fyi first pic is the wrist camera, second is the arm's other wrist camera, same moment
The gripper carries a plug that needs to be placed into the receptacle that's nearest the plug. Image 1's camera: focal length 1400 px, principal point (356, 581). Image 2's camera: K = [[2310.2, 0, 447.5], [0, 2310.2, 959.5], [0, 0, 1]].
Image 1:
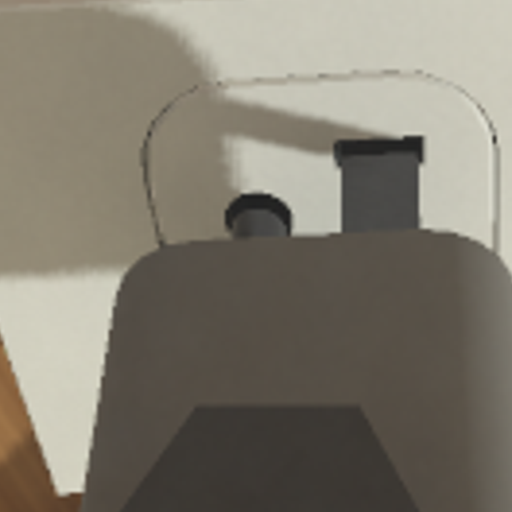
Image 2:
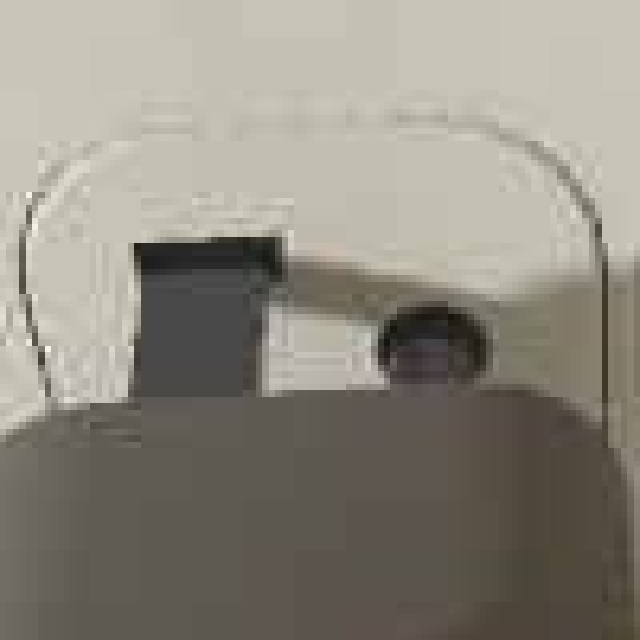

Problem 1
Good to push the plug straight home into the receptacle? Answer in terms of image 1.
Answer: Yes. It's lined up and straight, so guide it straight in.
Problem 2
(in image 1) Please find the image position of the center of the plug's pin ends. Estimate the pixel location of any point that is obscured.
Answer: (325, 223)
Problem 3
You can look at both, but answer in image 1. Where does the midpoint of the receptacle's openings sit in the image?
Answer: (325, 217)
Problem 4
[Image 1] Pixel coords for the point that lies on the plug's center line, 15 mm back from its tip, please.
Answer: (322, 342)
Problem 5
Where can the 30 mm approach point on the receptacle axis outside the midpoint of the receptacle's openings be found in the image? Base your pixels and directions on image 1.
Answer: (319, 471)
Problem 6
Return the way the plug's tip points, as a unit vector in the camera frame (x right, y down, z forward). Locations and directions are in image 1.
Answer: [0.01, -0.79, 0.61]
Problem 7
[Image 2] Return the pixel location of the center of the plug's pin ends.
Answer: (320, 373)
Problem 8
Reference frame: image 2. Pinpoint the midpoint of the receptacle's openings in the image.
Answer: (322, 357)
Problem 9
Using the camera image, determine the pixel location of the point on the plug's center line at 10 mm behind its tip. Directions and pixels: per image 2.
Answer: (315, 500)
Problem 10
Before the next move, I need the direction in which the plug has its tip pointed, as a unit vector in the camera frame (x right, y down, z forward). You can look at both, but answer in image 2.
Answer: [-0.01, -0.79, 0.61]
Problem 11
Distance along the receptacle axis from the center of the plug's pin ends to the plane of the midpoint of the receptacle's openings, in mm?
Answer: 1 mm
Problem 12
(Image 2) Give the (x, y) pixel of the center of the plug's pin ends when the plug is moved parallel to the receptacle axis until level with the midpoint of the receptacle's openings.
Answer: (321, 360)
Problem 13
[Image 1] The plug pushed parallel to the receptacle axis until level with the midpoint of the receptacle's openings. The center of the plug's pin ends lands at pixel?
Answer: (325, 215)
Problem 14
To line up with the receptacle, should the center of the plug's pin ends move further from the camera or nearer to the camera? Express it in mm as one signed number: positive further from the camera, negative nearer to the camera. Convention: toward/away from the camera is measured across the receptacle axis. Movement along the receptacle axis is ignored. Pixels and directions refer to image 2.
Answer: 0
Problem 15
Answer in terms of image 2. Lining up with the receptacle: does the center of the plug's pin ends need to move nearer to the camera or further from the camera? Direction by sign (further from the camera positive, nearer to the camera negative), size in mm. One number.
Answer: 0
